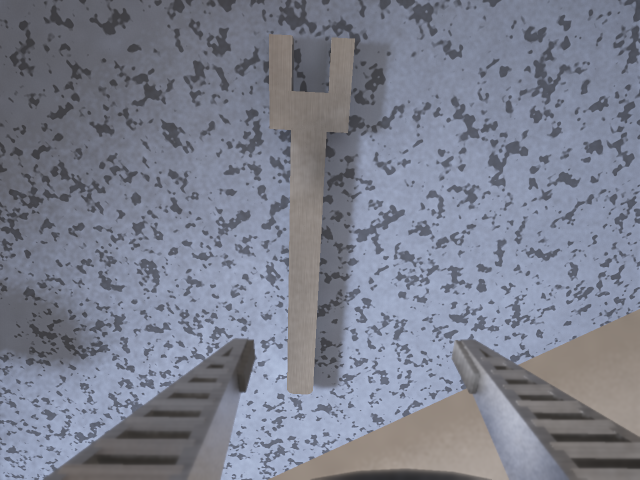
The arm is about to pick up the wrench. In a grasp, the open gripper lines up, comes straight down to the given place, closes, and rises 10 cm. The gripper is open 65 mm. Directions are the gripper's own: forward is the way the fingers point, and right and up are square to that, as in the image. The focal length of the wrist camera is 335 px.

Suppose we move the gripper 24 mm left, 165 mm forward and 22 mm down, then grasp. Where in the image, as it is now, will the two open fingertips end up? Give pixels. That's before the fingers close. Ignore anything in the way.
[265, 234] and [345, 235]

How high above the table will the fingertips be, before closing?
2 mm

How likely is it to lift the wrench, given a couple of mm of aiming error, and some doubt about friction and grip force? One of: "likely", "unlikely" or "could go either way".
likely
